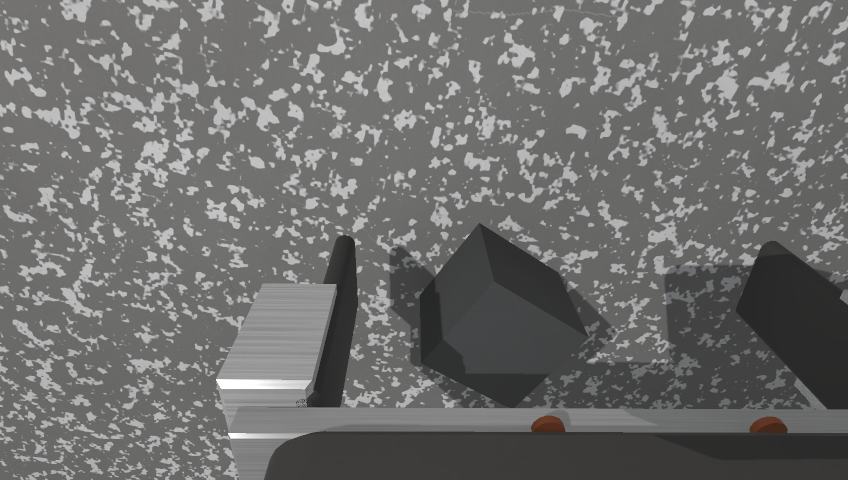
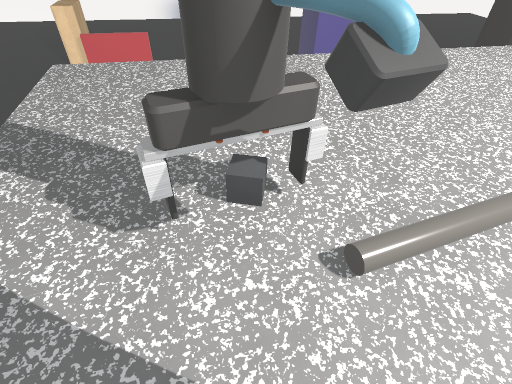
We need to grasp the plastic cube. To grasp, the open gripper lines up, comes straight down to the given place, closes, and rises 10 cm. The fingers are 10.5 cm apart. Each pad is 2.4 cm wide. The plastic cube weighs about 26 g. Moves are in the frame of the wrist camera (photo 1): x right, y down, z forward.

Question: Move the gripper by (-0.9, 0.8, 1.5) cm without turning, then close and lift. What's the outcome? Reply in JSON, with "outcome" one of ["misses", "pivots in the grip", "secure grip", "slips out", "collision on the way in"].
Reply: {"outcome": "secure grip"}

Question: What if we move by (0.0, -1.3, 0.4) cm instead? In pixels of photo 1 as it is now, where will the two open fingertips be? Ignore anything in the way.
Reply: (359, 223) and (735, 228)

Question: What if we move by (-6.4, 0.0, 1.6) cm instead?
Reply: (150, 269) and (500, 273)
